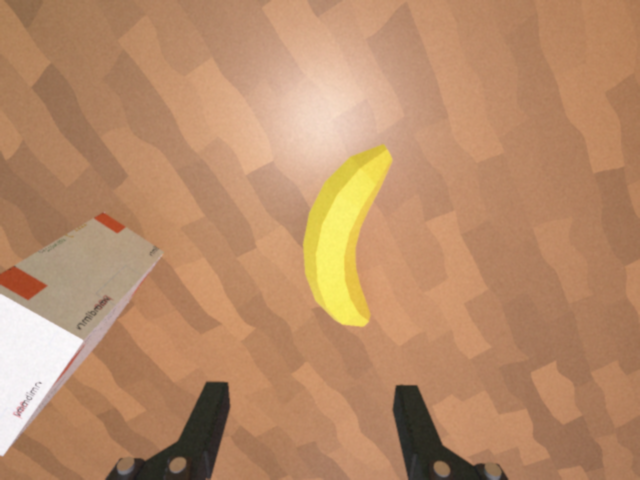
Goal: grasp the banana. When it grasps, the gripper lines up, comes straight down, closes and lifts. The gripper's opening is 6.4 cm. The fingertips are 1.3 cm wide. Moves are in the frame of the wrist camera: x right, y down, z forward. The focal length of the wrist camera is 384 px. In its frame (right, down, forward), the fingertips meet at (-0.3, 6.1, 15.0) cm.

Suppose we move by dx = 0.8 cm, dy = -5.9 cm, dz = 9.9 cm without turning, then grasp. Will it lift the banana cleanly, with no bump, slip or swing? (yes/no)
yes

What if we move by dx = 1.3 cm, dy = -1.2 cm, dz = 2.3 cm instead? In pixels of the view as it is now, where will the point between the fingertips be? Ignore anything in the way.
(342, 348)

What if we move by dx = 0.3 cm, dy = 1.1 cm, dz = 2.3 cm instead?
(318, 400)
